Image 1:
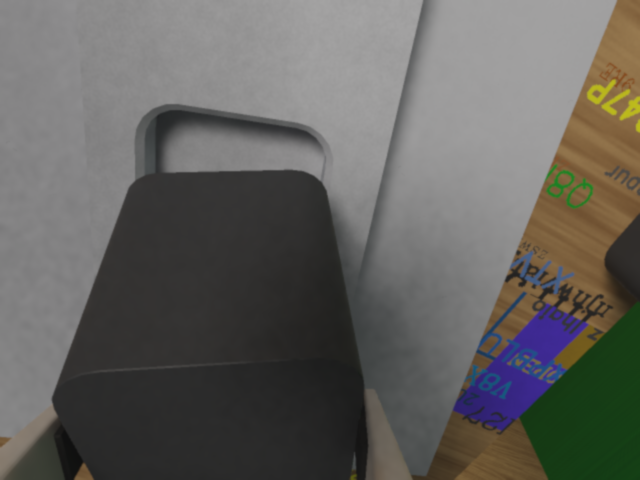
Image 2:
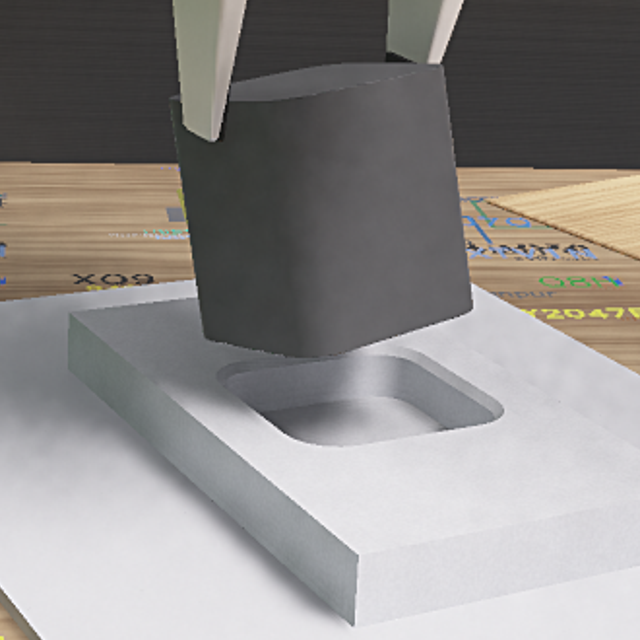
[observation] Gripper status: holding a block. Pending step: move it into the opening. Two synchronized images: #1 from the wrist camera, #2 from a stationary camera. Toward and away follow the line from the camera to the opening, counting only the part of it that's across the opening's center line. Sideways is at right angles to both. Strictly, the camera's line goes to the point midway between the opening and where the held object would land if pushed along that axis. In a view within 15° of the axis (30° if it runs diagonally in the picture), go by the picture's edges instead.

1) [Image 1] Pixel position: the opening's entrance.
(231, 206)
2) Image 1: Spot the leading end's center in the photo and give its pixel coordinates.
(234, 250)
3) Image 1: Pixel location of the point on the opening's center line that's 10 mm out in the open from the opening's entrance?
(225, 222)
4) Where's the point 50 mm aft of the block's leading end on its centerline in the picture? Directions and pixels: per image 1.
(224, 424)
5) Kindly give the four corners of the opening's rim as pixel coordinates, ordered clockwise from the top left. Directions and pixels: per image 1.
(141, 106), (331, 135), (304, 289), (143, 268)
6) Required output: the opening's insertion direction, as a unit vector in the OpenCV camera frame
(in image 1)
[-0.02, -0.47, 0.88]
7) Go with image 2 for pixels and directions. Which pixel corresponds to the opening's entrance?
(358, 391)
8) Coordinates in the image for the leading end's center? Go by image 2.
(337, 322)
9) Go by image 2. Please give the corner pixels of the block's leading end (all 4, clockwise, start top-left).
(188, 336), (358, 287), (490, 307), (313, 362)
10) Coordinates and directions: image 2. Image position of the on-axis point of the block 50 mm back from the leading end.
(307, 101)
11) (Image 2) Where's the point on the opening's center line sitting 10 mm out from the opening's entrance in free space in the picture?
(360, 349)
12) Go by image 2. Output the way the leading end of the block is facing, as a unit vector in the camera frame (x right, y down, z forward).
[0.13, 0.98, 0.14]
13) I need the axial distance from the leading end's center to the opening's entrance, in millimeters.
15.1 mm
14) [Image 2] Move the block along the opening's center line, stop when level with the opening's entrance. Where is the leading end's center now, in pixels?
(334, 385)
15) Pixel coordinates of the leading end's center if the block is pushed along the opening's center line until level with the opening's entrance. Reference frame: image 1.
(241, 224)
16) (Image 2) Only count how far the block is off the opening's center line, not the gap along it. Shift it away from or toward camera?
Toward
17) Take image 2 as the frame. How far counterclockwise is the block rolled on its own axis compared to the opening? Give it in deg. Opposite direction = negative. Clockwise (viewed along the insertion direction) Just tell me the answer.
8
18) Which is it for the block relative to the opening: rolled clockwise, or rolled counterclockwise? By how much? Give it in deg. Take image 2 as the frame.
counterclockwise, 8 degrees
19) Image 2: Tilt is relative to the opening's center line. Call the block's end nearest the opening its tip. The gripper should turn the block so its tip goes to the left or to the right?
So the tip goes to the left.
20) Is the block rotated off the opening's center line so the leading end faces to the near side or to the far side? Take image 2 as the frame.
near side
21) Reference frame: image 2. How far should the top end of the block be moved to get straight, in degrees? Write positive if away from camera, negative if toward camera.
-6°
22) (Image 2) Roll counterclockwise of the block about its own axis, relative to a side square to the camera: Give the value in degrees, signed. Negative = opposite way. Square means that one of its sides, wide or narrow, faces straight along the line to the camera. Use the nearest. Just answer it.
35
